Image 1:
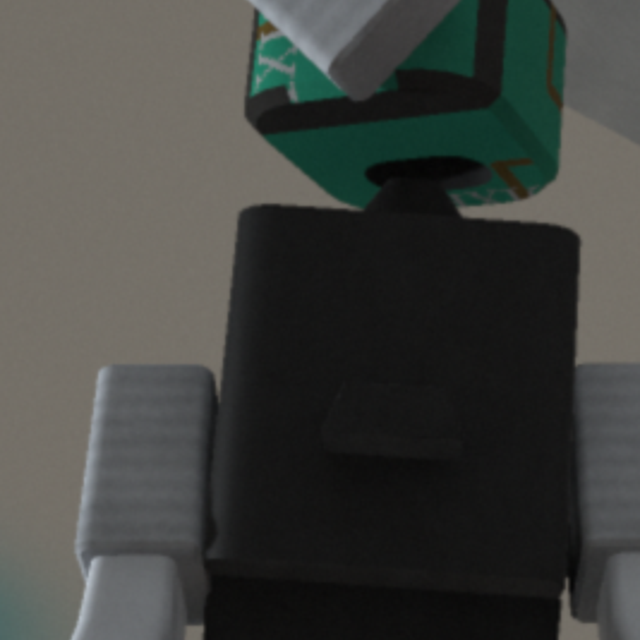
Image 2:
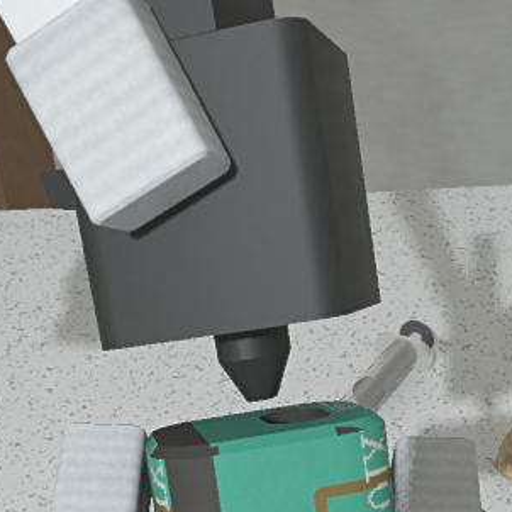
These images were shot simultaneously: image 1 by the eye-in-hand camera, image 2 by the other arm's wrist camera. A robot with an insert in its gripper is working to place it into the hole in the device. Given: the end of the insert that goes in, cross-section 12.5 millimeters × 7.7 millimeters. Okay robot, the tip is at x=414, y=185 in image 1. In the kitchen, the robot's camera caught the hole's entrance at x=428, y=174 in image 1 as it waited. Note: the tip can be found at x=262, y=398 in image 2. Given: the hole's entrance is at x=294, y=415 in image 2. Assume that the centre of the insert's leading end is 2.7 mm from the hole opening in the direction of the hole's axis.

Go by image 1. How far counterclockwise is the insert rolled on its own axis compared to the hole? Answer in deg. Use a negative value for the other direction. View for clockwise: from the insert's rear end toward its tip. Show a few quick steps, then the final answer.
Across its tip, its midline runs from x=386, y=183 to x=443, y=187
Matched to the hole, that would run from x=389, y=188 to x=440, y=182
So it's rolled about 24° clockwise
Answer: -24
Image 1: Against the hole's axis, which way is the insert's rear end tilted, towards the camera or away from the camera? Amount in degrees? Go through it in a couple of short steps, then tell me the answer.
If it were straight, the insert would be seen about 67° from end-on
It's seen about 66° from end-on
Its rear end leans 67 - 66 = 1° towards the camera, so its tip points away from the camera
Answer: Towards, 1°
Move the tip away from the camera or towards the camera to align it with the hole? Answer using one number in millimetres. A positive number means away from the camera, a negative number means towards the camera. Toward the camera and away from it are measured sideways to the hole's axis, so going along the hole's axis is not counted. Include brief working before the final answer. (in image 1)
Image 1: tip at x=414, y=185, hole at x=428, y=174
Image 2: tip at x=262, y=398, hole at x=294, y=415
Let g be the gap along the axis, d the offset away from image 1's camera, and s the offset to the right in image 1
s ≈ -1.2 mm
In image 1 it looks 1.1 mm out along the axis: 0.92 g + 0.39 d = 1.1
In image 2 it looks -3.6 mm across the axis (right is positive): 0.97 d + 0.26 s = -3.6
Solving: g = 2.6 mm, d = -3.4 mm
Answer: +3.4
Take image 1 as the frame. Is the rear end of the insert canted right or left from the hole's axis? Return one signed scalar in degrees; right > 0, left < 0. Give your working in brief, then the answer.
Tip at x=414, y=185
30 mm back along its center line: x=392, y=496
If it were straight, that would be at x=389, y=497
The difference has a component of 2.6 px right
At about 11.21 px/mm, that's 2.6 / 11.21 = 0.2 mm
Its rear end leans asin(0.2 / 30) = 0° that way
Answer: 0
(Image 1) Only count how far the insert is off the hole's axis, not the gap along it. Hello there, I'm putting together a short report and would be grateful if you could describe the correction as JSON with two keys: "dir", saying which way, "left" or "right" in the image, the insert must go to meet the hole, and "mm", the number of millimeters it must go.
{"dir": "right", "mm": 1.2}
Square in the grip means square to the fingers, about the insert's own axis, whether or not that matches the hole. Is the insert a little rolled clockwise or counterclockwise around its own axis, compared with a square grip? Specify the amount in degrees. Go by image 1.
0°
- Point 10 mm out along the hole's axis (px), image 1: x=420, y=272
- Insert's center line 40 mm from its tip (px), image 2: x=206, y=54
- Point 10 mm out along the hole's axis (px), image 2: x=283, y=334
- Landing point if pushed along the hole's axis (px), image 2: x=265, y=419
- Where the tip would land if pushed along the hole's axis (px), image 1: x=417, y=159
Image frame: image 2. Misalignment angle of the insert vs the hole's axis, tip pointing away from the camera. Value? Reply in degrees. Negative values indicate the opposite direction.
-1
